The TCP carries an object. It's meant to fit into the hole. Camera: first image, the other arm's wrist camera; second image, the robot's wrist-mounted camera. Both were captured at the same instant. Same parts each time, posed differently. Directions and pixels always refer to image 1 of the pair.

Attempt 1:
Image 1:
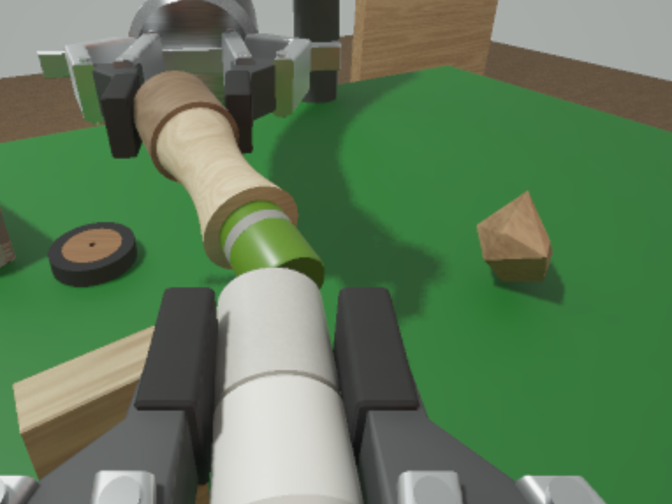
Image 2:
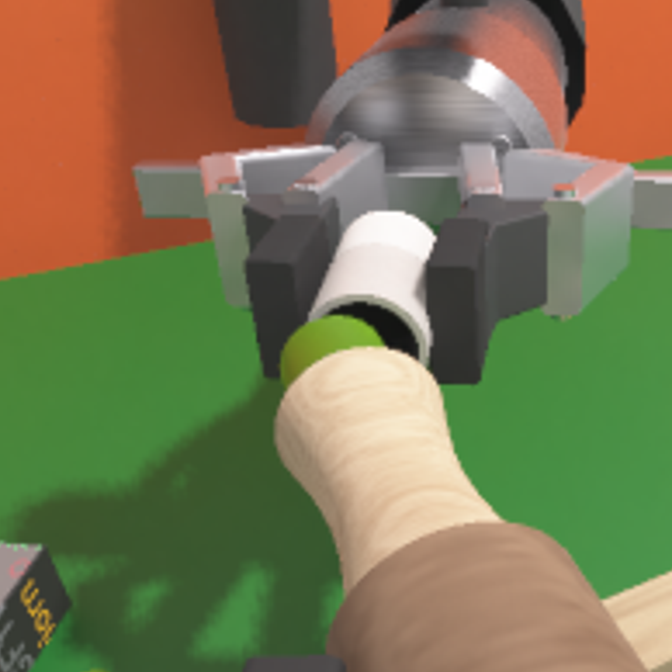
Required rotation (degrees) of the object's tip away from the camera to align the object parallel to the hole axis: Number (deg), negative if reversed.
-3

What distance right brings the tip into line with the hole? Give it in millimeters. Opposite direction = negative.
-4.6
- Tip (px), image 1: (291, 288)
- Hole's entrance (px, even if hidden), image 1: (270, 306)

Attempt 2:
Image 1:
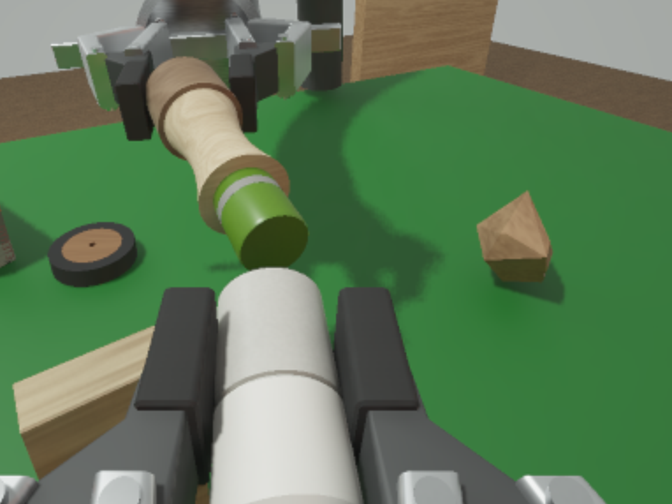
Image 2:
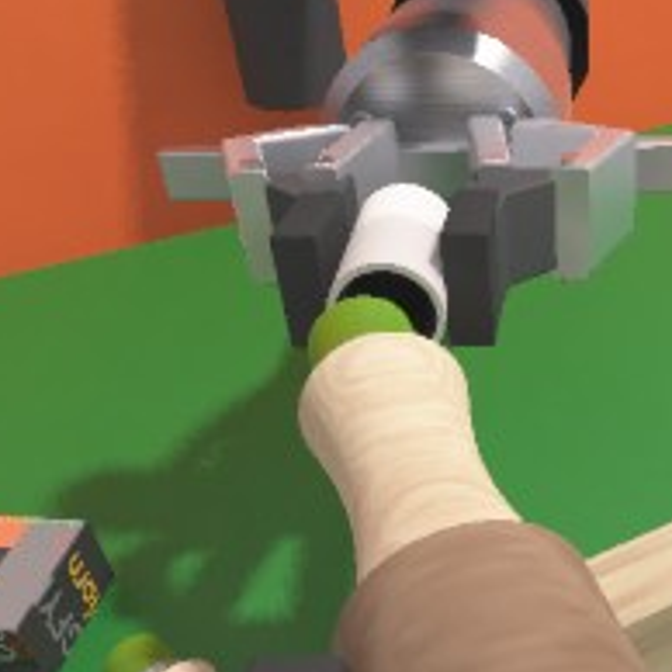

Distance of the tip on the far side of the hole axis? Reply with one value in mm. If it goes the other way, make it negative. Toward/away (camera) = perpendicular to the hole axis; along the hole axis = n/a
-2.8

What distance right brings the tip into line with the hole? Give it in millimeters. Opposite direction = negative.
-2.2
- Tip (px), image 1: (275, 245)
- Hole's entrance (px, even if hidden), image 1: (270, 306)

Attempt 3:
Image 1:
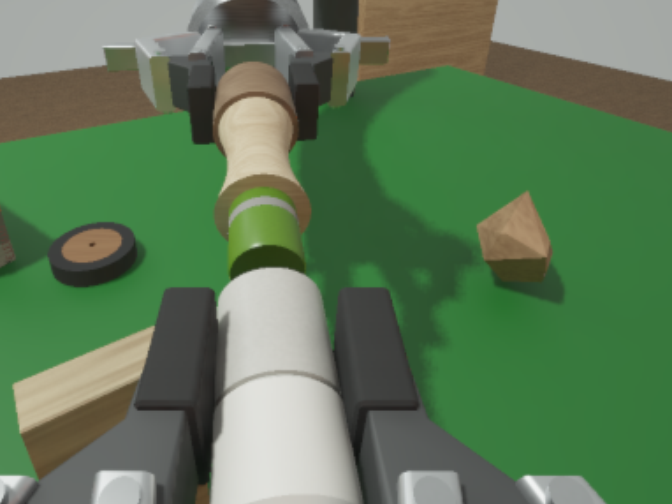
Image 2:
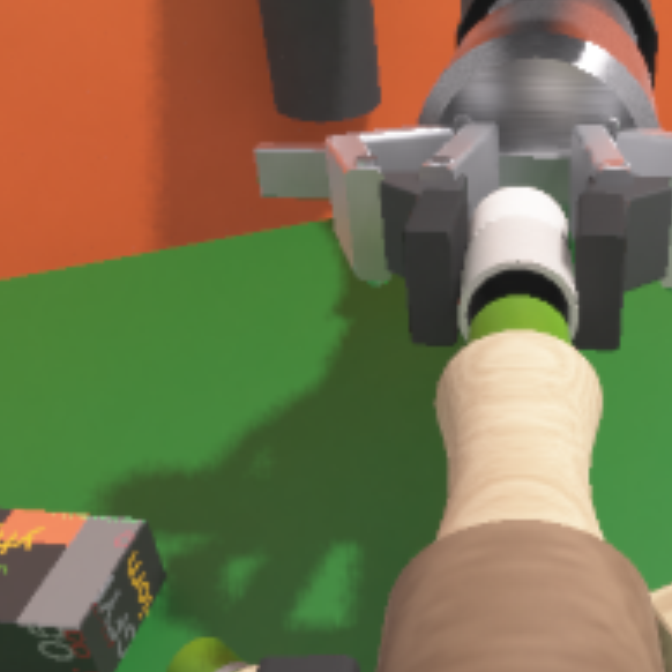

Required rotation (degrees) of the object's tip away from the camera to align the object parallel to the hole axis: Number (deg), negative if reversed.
0

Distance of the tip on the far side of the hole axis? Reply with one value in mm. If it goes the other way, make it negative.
0.0

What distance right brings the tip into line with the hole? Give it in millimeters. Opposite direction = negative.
0.0
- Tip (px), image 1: (267, 273)
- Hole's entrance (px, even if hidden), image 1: (270, 306)

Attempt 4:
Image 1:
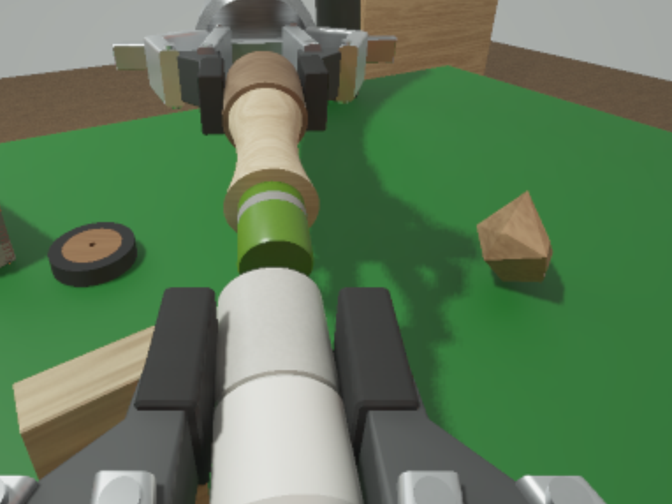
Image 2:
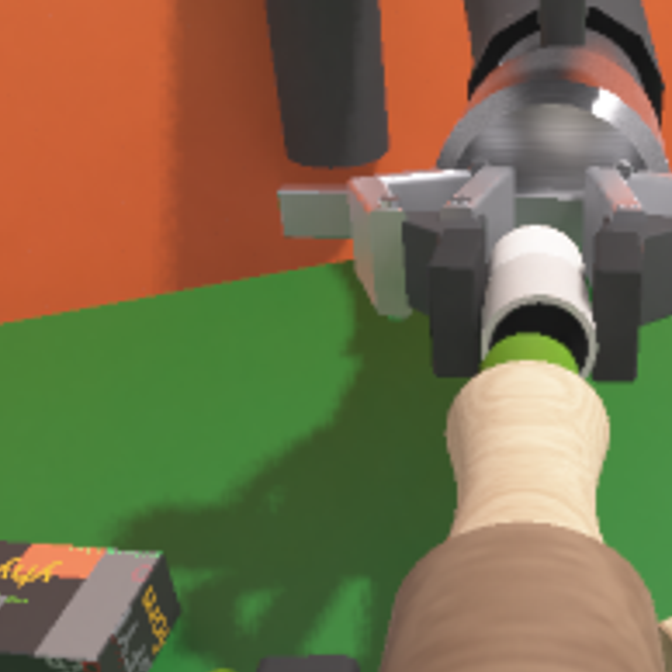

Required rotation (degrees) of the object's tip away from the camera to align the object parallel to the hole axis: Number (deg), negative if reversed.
-2

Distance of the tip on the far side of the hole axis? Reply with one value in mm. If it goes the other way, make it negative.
0.5

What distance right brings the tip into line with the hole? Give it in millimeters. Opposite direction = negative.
-1.9
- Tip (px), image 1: (275, 267)
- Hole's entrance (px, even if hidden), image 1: (270, 306)
